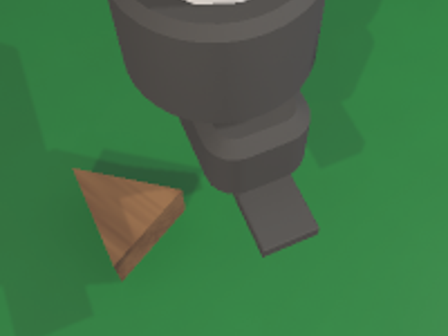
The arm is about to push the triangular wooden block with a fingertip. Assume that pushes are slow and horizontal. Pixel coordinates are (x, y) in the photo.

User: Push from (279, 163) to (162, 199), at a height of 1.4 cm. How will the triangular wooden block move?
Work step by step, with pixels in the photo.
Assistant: In the photo, it goes mostly left.
The center of mass is at (126, 216). Projected to the push's height, it's at (124, 211).
The push's line passes through the center of mass.
Pushing left, through the center of mass, slides it with almost no turn.
Answer: It slides along with almost no turn.
